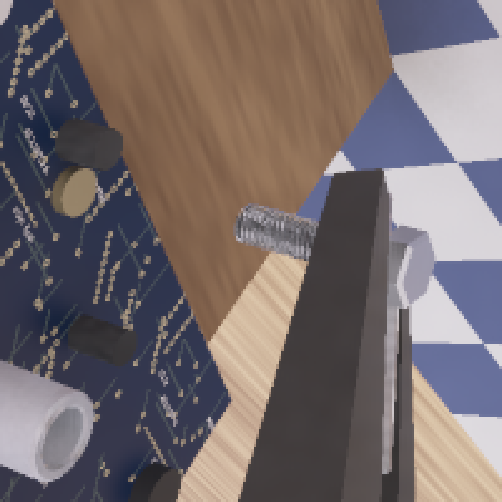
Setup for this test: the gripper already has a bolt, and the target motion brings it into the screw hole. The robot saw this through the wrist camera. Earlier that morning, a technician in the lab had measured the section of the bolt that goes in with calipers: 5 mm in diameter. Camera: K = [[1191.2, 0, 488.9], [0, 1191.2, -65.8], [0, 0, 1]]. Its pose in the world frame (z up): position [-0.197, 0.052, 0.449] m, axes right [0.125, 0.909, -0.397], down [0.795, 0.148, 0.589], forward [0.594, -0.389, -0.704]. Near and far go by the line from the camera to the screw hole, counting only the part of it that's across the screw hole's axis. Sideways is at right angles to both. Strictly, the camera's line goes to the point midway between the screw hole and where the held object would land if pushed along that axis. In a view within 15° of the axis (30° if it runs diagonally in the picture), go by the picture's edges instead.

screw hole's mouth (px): (65,437)
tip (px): (246,222)
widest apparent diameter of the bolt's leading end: 40 px
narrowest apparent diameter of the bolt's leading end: 22 px
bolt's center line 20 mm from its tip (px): (383,261)
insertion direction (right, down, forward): [-0.91, -0.15, 0.39]
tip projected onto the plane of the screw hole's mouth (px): (230,218)
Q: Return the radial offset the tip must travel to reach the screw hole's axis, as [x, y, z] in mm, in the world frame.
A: [-0.8, 0.0, 31.5]
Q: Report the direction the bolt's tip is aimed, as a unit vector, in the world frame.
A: [0.05, -1.00, -0.02]
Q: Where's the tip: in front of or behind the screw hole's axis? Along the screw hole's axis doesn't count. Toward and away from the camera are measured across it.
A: behind
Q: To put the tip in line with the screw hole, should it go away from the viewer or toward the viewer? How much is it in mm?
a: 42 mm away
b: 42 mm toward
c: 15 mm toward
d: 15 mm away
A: c
